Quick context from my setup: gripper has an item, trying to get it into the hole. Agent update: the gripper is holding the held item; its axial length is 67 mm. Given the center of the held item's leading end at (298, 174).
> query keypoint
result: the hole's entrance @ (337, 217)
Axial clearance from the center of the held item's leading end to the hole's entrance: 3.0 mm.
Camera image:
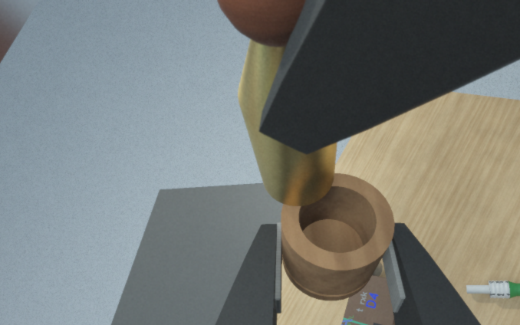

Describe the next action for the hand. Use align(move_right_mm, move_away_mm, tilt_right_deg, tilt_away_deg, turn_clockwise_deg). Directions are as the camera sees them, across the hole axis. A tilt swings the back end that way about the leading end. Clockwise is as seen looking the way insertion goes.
align(13.0, -11.6, 3, 8, 0)

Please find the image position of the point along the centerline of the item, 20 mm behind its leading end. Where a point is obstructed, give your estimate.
(293, 132)

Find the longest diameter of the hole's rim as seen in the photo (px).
78 px

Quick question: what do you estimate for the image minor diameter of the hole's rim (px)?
65 px

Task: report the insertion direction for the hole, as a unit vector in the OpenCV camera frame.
[-0.01, 0.49, 0.87]

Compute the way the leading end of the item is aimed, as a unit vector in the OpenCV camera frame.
[0.07, 0.37, 0.93]
